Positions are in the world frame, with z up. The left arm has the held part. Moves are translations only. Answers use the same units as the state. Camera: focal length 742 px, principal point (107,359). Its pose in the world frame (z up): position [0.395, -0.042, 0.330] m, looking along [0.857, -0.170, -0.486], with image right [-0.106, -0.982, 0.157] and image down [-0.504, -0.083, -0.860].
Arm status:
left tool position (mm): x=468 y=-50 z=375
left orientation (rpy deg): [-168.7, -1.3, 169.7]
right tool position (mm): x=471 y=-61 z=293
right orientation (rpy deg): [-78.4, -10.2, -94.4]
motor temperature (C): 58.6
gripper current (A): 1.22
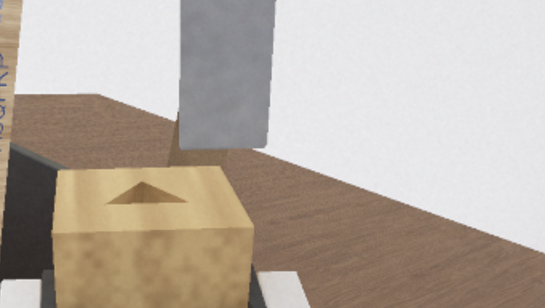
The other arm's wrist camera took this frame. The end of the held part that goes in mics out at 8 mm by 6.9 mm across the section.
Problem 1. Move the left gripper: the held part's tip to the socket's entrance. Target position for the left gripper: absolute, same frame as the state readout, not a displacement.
x=478 y=-46 z=366
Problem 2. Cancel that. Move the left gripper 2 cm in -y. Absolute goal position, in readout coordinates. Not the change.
x=468 y=-70 z=375
